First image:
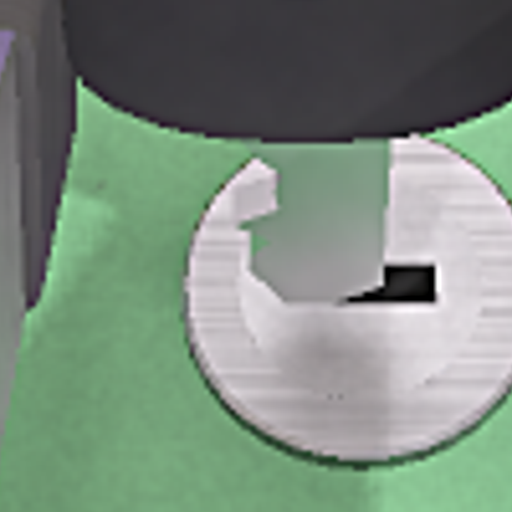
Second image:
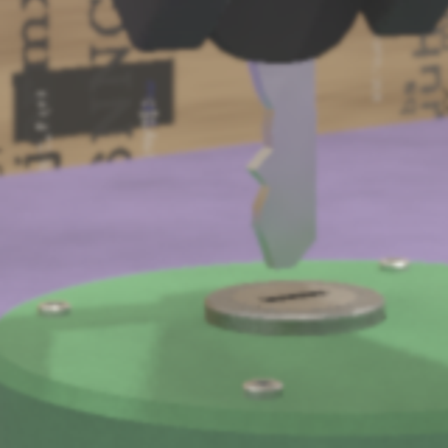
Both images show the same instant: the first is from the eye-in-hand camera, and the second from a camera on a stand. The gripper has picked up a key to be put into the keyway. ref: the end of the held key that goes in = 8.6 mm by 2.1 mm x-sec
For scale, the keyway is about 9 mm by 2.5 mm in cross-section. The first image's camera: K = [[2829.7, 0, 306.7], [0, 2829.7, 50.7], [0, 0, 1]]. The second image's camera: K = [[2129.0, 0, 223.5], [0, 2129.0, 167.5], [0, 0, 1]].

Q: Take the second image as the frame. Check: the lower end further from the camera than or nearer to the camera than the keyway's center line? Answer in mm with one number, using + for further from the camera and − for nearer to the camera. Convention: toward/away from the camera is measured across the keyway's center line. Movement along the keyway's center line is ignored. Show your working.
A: The second image: lower end at [280, 267], keyway at [294, 296]
The first image: lower end at [307, 287], keyway at [360, 283]
Let g be the gap along the axis, d the offset away from the second image's camera, and s the offset to the right in the second image
s ≈ -1.6 mm
In the second image it looks 3.4 mm out along the axis: 0.98 g + 0.2 d = 3.4
In the first image it looks -0.4 mm out along the axis: 0.37 g + 0.8 d - 0.47 s = -0.4
Solving: g = 4.2 mm, d = -3.4 mm
Answer: -3.4
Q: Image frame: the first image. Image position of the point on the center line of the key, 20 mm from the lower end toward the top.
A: [307, 146]
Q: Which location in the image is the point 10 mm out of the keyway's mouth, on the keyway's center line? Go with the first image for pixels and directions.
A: [363, 218]
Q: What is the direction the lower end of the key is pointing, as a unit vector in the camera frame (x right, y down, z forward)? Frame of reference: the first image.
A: [0.00, 0.44, 0.90]
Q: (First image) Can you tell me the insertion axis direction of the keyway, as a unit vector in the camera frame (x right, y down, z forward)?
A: [0.00, 0.44, 0.90]
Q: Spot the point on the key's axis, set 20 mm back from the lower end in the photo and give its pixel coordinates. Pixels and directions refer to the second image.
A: [279, 96]
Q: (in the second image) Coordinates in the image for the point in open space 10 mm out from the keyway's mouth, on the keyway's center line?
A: [294, 213]
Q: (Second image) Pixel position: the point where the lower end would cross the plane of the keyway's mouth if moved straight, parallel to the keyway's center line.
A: [280, 302]
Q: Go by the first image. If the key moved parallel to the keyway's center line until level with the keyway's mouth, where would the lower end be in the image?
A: [307, 313]
